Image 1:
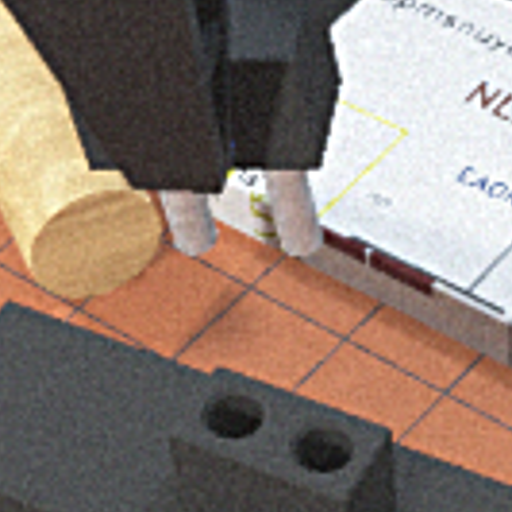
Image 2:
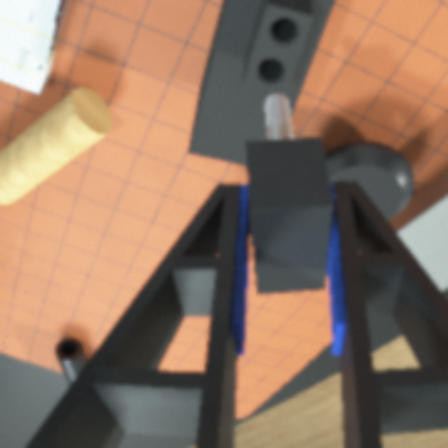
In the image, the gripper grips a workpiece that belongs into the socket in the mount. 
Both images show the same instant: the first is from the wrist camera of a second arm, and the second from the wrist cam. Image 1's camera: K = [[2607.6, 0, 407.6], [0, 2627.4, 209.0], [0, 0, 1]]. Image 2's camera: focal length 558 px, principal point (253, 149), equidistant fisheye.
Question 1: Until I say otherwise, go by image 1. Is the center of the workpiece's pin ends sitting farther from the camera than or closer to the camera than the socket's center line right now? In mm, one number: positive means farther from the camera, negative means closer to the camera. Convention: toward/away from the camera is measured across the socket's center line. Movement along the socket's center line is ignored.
0.8
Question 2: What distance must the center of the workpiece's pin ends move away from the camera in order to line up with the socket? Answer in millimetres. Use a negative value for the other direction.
-0.8
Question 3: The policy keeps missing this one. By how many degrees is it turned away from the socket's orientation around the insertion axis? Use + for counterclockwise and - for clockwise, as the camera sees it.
18.2°
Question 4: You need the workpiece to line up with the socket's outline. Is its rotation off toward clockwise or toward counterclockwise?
It's off toward counterclockwise.
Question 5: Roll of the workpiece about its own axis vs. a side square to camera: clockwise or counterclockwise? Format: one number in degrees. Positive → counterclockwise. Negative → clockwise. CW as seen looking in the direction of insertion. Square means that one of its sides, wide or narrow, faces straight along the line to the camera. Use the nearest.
-22.7
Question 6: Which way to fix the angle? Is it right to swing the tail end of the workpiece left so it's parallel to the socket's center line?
No
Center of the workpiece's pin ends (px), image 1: (249, 239)
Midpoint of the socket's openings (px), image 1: (279, 429)
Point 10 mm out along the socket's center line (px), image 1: (273, 371)
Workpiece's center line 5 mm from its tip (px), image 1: (240, 208)
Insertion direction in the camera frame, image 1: [0.04, 0.72, 0.69]
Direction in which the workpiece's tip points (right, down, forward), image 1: [0.15, 0.68, 0.71]
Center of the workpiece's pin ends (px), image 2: (277, 125)
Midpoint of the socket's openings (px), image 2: (277, 51)
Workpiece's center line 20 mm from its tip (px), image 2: (285, 196)
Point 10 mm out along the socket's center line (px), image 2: (277, 70)
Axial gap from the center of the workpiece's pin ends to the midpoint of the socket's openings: 30.5 mm
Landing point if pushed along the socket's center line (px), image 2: (275, 55)
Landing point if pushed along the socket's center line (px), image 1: (269, 425)
